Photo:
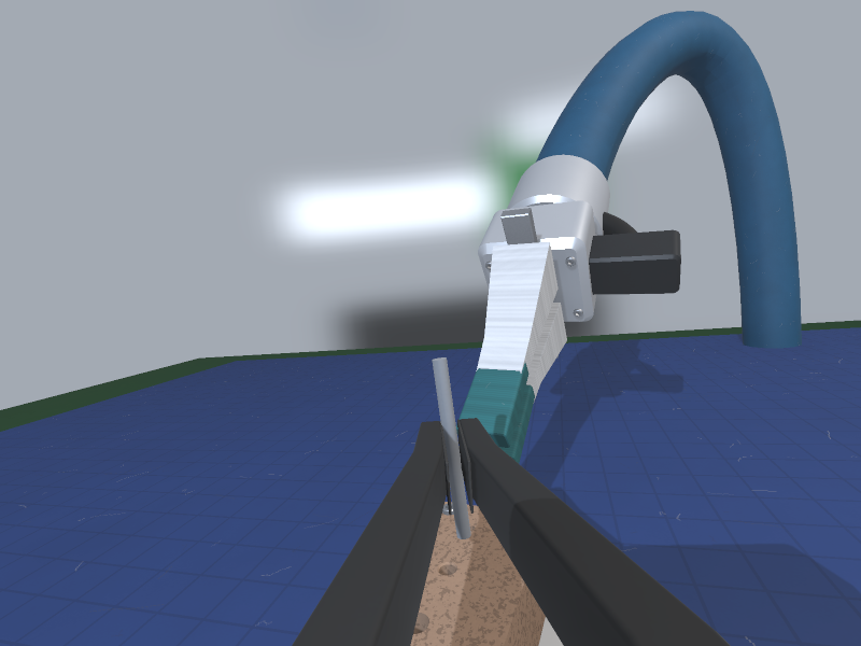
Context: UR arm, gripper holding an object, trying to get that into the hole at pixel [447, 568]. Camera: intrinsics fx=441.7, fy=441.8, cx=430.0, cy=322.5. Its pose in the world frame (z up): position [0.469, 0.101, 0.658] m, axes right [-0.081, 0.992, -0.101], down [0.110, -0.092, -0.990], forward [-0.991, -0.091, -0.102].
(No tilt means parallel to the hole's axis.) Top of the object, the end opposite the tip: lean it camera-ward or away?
Camera-ward

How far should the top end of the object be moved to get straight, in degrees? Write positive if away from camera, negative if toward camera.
-1.7°

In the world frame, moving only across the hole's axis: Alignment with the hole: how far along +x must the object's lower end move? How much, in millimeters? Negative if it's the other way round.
+5.8

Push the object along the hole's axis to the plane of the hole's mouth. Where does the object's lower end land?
(465, 554)

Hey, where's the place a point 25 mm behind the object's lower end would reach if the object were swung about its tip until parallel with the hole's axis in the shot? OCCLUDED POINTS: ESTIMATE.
(455, 451)

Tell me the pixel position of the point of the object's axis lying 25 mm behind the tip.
(452, 450)

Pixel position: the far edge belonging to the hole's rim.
(447, 563)

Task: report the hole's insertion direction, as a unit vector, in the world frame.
[0.00, 0.00, -1.00]

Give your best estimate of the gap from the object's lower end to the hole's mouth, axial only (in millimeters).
5.8

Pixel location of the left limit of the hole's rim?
(439, 569)

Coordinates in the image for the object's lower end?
(464, 535)

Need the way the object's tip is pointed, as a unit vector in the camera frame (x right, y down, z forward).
[0.14, 0.99, 0.07]

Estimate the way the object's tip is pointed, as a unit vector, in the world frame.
[0.03, 0.04, -1.00]

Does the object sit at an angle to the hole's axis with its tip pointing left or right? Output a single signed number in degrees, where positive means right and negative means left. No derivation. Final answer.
+2.2

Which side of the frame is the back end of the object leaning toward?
Left

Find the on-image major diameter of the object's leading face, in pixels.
14

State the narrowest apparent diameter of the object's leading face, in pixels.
8

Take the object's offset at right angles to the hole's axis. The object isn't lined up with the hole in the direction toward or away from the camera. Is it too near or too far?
Too far

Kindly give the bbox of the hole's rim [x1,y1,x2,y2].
[438, 563, 455, 574]
